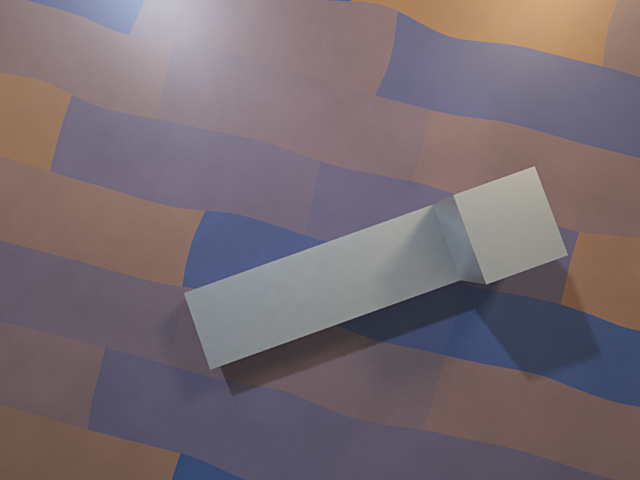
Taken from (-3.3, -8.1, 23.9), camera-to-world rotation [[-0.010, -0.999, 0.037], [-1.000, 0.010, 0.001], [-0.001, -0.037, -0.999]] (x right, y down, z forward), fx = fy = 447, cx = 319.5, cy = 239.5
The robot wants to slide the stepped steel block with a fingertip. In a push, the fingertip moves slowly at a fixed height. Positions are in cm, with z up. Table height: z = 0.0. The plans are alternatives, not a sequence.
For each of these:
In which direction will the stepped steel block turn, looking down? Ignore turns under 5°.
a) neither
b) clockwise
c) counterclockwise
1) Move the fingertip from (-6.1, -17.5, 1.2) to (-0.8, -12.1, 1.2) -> c
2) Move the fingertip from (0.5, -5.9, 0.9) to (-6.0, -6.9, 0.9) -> c
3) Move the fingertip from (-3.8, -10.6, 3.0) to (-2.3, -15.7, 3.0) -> a
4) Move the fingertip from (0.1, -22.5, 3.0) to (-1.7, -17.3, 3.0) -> a
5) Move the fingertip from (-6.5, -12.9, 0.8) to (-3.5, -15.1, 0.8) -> c
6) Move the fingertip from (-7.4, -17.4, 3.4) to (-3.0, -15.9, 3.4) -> c
